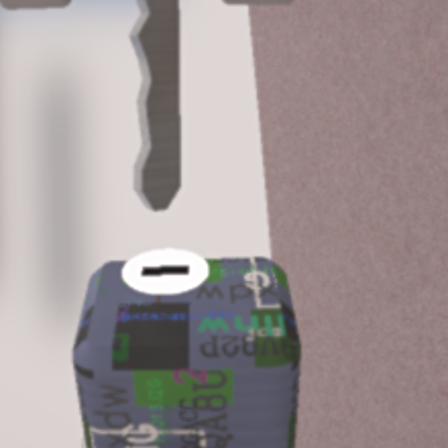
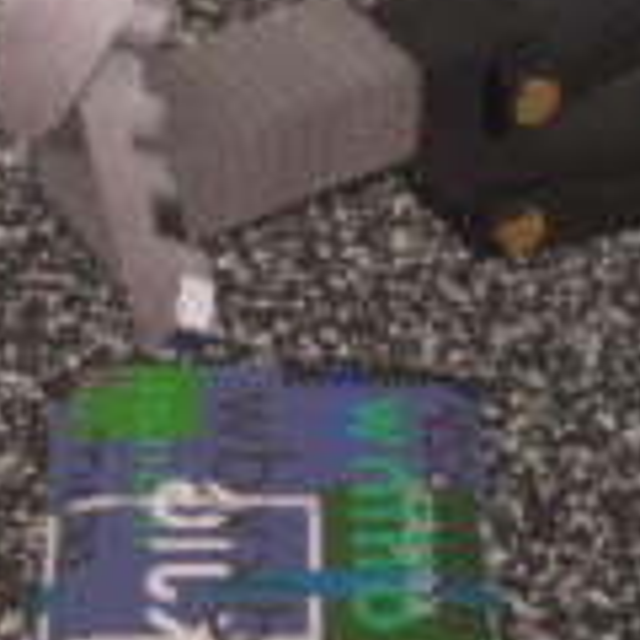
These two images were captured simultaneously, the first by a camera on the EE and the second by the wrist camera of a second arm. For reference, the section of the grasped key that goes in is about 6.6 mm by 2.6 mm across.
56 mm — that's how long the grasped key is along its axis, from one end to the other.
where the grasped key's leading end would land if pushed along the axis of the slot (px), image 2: [182, 463]
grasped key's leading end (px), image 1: [156, 208]
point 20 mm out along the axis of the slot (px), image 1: [158, 143]
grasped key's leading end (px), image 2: [186, 338]
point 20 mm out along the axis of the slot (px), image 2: [160, 257]
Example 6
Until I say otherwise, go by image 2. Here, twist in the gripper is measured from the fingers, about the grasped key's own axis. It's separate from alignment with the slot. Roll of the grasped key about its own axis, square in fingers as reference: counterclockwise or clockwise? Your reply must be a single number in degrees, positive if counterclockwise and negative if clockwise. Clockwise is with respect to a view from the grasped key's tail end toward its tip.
31
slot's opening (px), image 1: [165, 270]
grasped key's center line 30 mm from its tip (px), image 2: [113, 75]
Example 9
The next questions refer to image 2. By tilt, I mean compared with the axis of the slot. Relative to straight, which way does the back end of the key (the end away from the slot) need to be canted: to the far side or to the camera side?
Camera side
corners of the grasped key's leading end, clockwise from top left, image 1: [145, 207], [158, 206], [167, 209], [154, 211]
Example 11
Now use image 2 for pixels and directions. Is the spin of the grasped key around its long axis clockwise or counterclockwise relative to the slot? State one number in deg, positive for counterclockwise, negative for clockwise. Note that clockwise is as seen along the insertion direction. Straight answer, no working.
31
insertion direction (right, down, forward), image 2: [0.00, 0.68, -0.73]
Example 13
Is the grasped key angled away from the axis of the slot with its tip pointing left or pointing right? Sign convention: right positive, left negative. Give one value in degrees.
12
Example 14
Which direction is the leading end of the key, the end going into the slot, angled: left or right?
right
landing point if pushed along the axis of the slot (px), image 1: [160, 278]
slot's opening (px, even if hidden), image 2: [149, 469]
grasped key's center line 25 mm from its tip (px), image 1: [153, 25]
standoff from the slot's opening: 11.2 mm
